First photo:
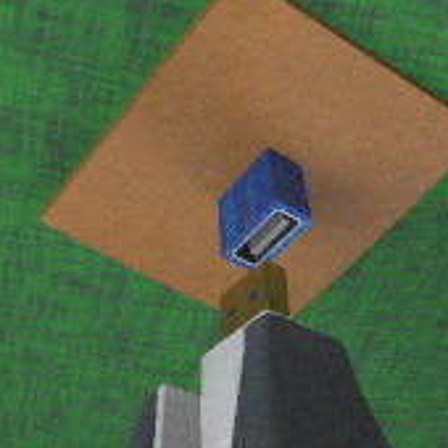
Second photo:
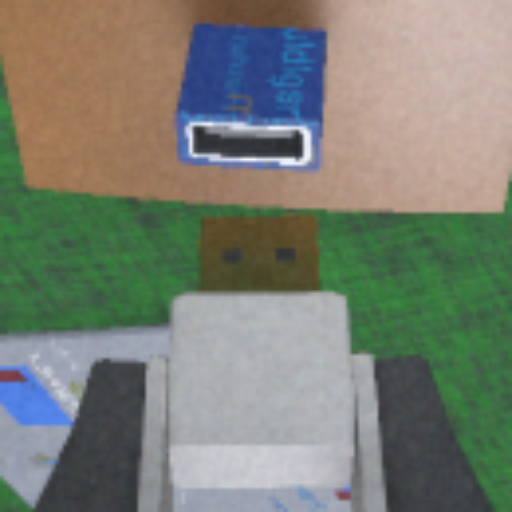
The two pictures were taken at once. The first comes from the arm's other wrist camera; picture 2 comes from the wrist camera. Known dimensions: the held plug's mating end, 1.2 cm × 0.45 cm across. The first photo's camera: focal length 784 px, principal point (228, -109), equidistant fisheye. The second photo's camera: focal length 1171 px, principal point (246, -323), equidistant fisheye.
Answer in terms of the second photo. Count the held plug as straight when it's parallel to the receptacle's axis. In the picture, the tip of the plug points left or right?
left
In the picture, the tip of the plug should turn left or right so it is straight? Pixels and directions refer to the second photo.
right
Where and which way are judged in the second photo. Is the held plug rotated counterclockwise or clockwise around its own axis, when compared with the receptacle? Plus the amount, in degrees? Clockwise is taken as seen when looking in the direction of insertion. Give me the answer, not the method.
0°
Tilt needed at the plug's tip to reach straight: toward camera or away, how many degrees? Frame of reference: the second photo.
Toward, 2°
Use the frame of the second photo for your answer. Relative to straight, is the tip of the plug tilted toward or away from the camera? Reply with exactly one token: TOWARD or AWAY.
AWAY
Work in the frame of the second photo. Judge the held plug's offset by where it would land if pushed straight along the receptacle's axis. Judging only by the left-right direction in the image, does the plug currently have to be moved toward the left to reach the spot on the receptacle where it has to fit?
Yes
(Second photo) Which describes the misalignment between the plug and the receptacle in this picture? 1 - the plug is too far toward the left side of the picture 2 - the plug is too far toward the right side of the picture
2
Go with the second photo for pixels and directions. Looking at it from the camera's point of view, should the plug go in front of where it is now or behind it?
front
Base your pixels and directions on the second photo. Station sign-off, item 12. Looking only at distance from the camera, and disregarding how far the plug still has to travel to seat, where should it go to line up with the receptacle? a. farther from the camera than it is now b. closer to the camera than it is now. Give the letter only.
b
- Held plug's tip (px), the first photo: (252, 282)
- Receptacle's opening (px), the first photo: (266, 238)
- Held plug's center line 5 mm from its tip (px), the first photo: (253, 306)
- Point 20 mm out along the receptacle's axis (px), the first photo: (276, 323)
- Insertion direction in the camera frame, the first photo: [-0.04, -0.30, 0.95]
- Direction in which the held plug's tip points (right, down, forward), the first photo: [0.00, -0.38, 0.92]
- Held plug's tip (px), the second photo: (258, 228)
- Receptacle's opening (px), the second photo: (248, 142)
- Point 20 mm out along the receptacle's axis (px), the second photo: (230, 284)
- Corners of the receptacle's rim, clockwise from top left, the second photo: (191, 124), (305, 130), (304, 160), (193, 154)
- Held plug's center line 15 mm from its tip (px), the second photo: (259, 341)
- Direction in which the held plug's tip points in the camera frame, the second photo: [0.00, -0.38, 0.92]
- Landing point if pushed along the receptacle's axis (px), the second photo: (266, 157)
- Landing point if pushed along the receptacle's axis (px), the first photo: (248, 240)
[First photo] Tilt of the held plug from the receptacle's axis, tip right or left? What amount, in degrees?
Right, 3°
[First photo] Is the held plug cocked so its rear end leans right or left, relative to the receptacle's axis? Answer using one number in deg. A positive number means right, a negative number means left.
-3
